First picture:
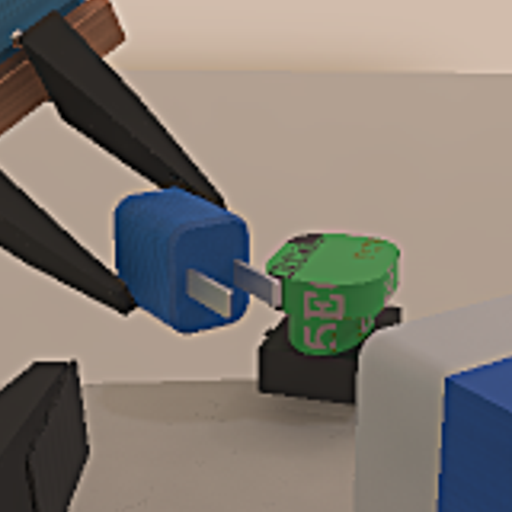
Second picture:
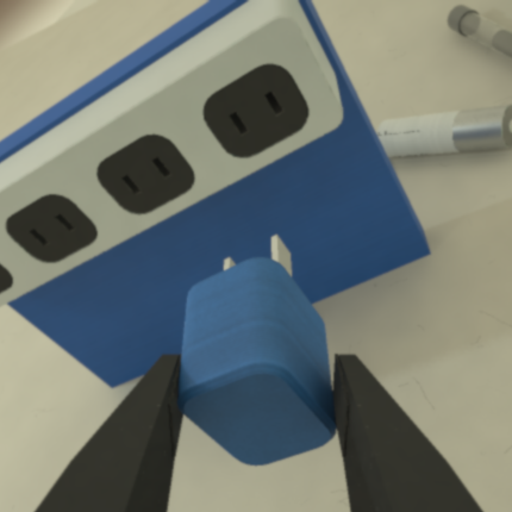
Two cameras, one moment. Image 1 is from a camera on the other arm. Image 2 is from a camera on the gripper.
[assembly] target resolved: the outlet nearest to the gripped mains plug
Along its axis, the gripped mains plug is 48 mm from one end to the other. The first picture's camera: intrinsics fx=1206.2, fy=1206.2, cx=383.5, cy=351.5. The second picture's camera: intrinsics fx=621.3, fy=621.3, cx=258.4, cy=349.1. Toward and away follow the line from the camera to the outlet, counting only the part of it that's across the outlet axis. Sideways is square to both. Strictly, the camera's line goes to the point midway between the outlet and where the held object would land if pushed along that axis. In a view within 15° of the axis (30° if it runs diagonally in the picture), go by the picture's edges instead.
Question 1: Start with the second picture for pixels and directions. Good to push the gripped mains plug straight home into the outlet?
Yes. It's lined up and straight, so slide it straight in.

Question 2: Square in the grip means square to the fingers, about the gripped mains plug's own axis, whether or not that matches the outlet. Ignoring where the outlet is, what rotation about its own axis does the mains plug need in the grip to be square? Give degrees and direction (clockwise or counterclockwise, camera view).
31° clockwise

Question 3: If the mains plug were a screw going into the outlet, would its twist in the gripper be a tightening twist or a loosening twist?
It would be a loosening twist of 31 degrees.
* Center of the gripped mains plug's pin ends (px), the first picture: (254, 299)
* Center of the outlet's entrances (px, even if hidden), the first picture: (453, 412)
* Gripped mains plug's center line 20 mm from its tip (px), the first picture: (208, 274)
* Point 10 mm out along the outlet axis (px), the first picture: (418, 393)
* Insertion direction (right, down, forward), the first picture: [0.62, 0.33, -0.71]
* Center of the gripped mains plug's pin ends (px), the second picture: (257, 255)
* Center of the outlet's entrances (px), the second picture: (255, 113)
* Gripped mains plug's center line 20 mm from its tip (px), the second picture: (257, 315)
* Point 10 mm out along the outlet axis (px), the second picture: (256, 130)
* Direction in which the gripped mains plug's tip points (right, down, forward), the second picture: [-0.01, -0.74, 0.67]
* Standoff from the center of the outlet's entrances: 68.7 mm
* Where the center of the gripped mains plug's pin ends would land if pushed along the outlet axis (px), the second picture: (255, 112)
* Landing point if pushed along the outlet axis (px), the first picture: (453, 410)
